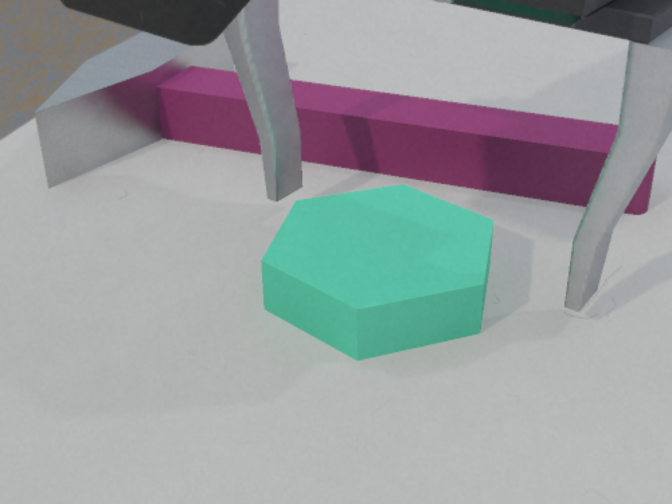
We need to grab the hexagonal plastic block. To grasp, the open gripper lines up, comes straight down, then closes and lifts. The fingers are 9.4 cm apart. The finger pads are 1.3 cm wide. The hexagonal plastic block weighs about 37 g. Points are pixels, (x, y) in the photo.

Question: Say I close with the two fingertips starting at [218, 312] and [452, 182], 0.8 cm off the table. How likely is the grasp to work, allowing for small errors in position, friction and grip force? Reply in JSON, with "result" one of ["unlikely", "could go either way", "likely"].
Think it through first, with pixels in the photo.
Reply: Way in: clear.
The fingers overlap it by 0.7 cm from their tips.
Width at the pads: 5.6 cm
Once gripped, the pads press on it head-on.
Weight: about 37 g
Center of mass: [382, 263], 1.5 cm horizontally from the middle of where it's gripped
The pads can hold that.
Answer: {"result": "likely"}
